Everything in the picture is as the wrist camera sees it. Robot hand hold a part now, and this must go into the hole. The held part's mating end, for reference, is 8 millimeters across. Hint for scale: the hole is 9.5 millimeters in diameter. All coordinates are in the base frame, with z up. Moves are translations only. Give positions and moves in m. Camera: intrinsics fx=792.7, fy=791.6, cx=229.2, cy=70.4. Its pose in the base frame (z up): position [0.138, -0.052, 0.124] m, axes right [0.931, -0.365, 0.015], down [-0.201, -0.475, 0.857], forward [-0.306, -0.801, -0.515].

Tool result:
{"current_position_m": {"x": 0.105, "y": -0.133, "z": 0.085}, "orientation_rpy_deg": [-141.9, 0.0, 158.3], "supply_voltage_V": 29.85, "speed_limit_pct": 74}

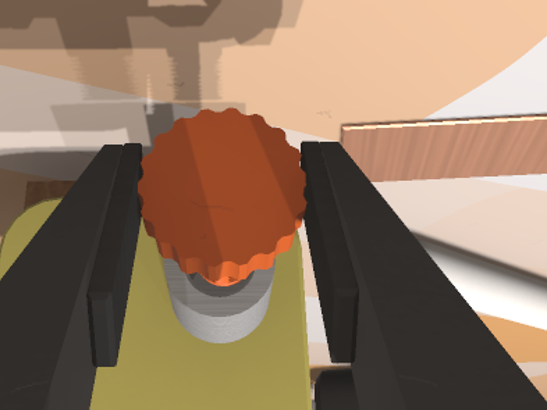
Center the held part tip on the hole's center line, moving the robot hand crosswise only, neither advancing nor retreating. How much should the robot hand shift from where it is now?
{"x": -0.001, "y": 0.000, "z": 0.000}
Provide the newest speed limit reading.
74%
